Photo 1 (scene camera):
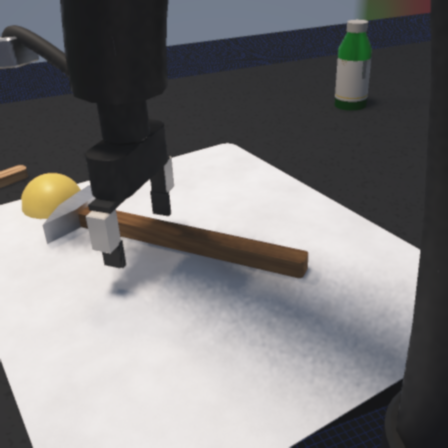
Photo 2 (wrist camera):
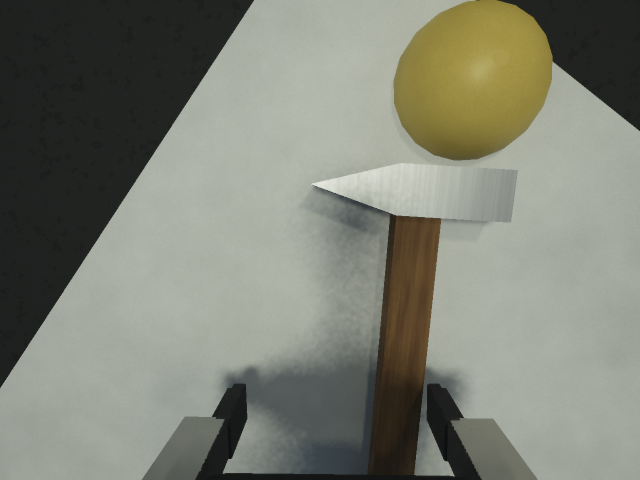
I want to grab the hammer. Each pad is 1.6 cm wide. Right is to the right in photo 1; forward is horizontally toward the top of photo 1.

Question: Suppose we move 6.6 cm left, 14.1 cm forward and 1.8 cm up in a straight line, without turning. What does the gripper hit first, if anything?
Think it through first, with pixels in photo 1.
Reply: Path of the gripper's tip: (140, 237) to (98, 161)
Height above the table: 2.1 cm to 3.9 cm
Nothing is in the way.
Answer: Nothing
